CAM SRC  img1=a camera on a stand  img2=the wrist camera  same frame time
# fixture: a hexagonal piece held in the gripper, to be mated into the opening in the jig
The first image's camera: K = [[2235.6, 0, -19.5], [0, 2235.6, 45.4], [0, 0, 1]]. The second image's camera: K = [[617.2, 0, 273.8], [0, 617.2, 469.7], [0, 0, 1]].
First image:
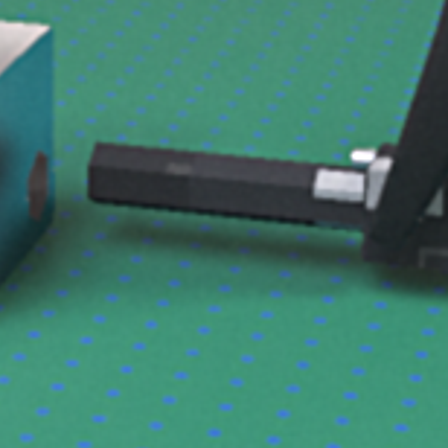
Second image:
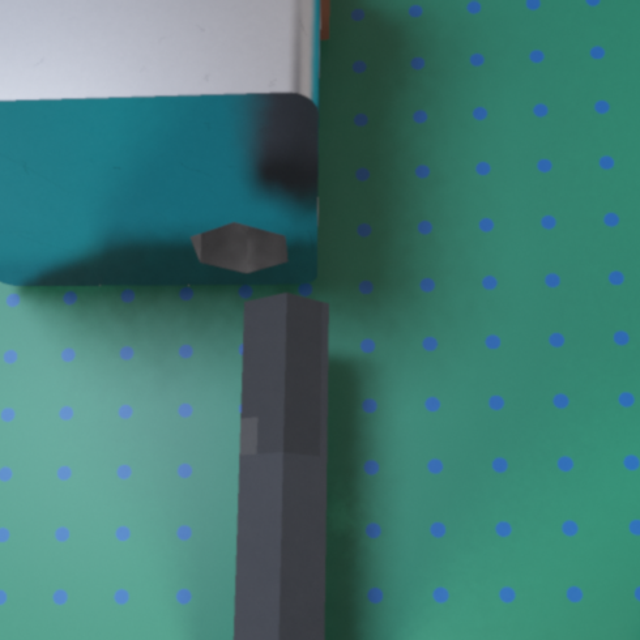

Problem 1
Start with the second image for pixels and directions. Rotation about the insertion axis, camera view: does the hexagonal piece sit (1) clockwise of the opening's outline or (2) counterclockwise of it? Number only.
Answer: 1
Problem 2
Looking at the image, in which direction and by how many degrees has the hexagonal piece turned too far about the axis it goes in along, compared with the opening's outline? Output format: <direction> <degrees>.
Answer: clockwise 3.1
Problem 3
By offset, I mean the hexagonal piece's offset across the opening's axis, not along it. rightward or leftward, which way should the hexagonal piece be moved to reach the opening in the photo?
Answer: leftward
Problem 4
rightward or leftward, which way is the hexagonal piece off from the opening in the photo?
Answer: rightward
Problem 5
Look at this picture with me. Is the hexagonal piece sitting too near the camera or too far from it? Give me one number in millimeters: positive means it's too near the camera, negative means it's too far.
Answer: +2.5 mm
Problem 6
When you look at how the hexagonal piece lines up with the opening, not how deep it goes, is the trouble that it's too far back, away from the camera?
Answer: No
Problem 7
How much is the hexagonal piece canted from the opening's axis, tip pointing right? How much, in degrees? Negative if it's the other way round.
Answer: 0.2
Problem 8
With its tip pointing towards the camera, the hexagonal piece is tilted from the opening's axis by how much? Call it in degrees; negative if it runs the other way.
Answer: -0.1
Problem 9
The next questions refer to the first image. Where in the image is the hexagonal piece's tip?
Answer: [95, 172]
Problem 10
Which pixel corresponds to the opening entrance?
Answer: [38, 185]
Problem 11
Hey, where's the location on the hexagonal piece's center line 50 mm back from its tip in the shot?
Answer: [286, 192]
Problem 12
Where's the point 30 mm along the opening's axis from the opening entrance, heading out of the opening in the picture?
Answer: [151, 197]
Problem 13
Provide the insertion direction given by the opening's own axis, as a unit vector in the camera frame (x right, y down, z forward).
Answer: [-0.95, -0.08, 0.31]
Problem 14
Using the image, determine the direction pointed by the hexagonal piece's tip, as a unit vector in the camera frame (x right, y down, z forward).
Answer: [-0.94, -0.08, 0.32]
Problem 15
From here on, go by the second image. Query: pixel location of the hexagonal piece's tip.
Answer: [286, 312]
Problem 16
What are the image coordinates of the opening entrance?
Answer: [240, 249]
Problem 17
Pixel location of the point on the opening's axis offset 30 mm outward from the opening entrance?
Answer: [236, 407]
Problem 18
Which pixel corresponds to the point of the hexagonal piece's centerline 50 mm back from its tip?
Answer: [279, 595]
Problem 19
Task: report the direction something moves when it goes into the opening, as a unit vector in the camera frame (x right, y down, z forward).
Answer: [0.02, -0.99, 0.12]
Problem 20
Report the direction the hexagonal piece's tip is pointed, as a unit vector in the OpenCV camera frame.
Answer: [0.02, -0.99, 0.13]
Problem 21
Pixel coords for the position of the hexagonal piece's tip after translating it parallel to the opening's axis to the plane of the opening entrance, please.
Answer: [287, 244]
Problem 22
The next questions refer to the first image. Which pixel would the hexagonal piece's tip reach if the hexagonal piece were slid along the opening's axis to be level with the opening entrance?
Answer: [48, 167]
